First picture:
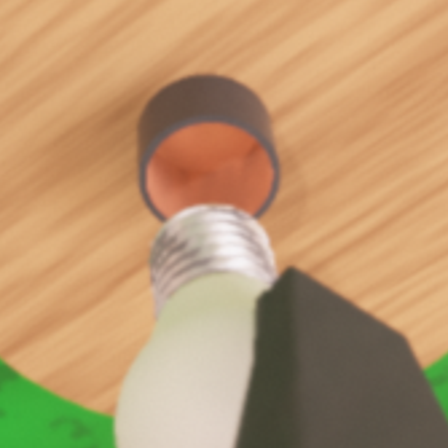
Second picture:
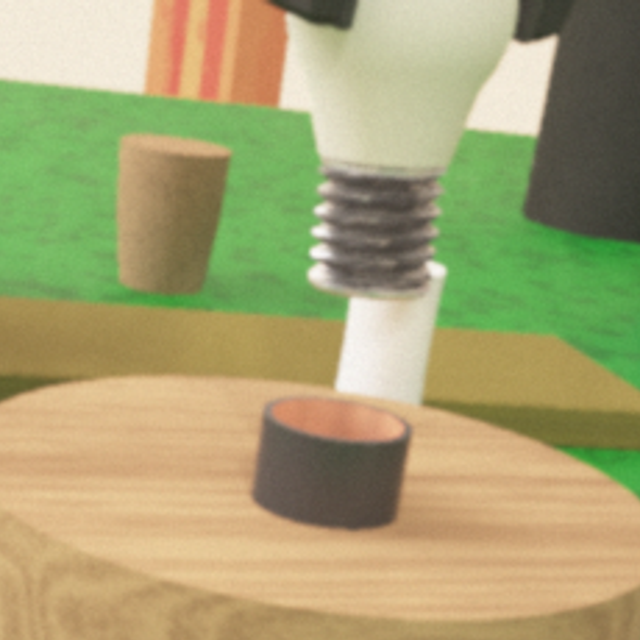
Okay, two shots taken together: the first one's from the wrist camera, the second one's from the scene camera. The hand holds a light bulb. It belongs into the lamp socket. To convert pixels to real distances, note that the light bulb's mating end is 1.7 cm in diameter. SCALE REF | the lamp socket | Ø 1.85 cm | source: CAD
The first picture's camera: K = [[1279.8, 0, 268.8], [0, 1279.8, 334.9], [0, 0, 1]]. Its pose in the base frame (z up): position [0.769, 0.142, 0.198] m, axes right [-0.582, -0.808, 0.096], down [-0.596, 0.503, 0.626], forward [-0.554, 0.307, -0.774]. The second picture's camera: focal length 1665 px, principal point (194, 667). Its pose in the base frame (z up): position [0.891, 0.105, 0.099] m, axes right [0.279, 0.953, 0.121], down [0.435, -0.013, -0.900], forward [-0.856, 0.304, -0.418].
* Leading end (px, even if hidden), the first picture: (208, 253)
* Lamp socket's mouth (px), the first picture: (209, 178)
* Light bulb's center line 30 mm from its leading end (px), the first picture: (235, 395)
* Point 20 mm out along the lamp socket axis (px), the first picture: (218, 256)
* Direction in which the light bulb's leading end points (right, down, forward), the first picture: [-0.14, -0.61, 0.78]
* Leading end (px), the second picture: (369, 287)
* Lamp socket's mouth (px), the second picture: (337, 418)
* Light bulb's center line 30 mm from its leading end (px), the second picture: (396, 51)
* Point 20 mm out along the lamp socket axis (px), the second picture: (361, 275)
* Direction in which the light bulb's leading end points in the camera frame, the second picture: [-0.07, 0.91, 0.42]
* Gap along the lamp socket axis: 18.5 mm
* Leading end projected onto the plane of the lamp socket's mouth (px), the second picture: (347, 420)
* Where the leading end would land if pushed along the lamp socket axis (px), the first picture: (201, 181)
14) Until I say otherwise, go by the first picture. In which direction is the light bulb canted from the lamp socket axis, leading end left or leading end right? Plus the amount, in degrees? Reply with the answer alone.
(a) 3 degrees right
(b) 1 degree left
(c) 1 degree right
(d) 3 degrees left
d
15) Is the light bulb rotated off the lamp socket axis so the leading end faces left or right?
Left
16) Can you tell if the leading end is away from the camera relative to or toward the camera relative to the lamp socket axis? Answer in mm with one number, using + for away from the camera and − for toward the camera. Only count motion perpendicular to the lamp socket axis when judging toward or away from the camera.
+0.3
